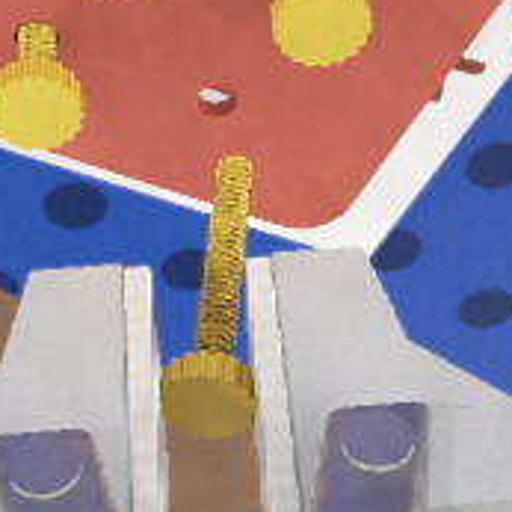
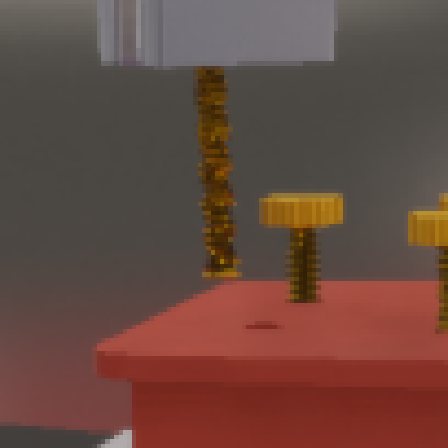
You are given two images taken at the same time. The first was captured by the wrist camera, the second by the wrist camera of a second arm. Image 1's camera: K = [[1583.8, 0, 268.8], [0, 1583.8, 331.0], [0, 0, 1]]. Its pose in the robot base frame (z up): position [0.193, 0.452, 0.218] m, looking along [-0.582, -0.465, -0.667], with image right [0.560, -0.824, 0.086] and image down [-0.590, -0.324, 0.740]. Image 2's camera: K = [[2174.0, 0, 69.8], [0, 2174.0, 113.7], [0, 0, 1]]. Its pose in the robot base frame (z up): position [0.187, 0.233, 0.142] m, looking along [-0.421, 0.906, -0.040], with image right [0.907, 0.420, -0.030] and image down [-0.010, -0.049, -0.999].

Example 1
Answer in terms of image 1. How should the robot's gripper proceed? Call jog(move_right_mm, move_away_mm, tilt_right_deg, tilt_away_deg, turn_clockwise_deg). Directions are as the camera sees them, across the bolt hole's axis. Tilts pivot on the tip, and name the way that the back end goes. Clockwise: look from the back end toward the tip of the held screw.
jog(-0.9, -3.6, 9, 0, 0)
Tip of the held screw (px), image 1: [235, 167]
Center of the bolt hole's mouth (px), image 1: [217, 101]
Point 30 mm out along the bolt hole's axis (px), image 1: [244, 377]
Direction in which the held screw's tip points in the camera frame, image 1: [0.06, -0.74, 0.67]
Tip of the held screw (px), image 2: [222, 278]
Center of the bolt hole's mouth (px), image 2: [263, 326]
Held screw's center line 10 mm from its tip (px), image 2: [214, 156]
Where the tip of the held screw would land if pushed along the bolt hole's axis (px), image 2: [223, 330]
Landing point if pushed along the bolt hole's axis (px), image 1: [231, 133]

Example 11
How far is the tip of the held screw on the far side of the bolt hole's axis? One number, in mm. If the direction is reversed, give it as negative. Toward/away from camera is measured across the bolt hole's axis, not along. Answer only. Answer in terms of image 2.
-2
